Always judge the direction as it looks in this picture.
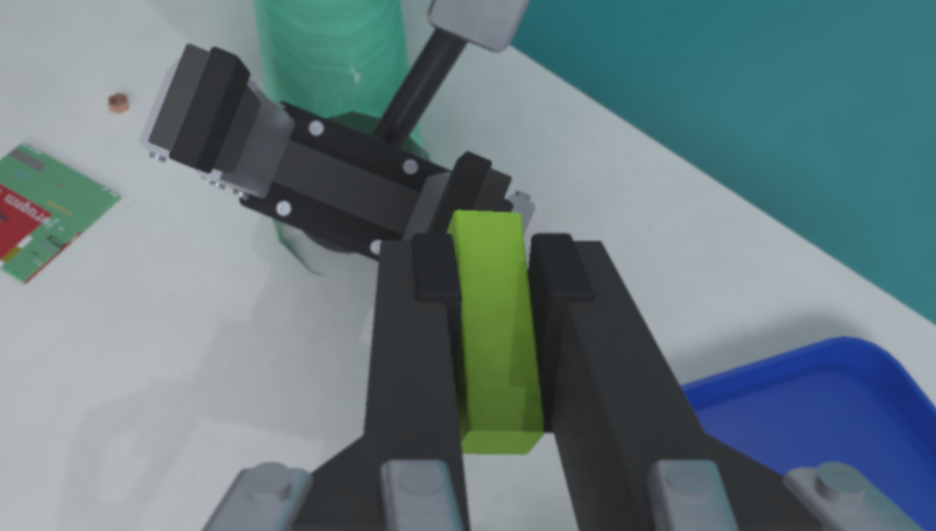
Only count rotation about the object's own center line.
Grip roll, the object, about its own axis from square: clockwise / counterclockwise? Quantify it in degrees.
6° clockwise
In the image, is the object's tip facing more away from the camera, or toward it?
Away
